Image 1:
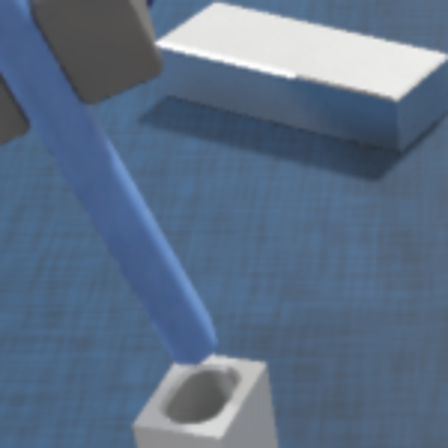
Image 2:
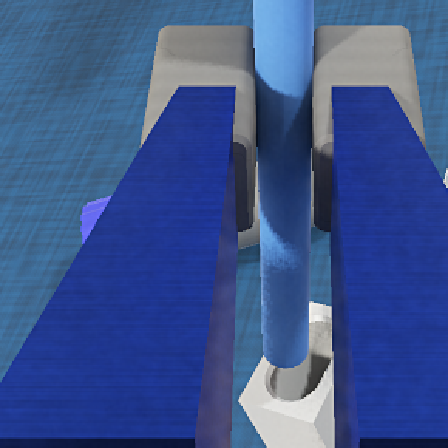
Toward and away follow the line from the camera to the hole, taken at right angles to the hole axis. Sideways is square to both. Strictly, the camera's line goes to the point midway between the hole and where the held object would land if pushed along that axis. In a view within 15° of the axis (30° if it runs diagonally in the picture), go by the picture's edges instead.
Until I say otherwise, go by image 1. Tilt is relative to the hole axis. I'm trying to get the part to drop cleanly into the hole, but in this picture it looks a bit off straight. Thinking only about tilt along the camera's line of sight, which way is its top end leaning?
Toward the camera

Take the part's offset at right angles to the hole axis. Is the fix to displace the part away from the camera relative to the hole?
No

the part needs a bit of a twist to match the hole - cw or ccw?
cw

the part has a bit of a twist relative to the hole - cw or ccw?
ccw

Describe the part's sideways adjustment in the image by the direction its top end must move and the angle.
Right, 18°

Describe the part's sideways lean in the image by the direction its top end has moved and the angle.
Left, 18°
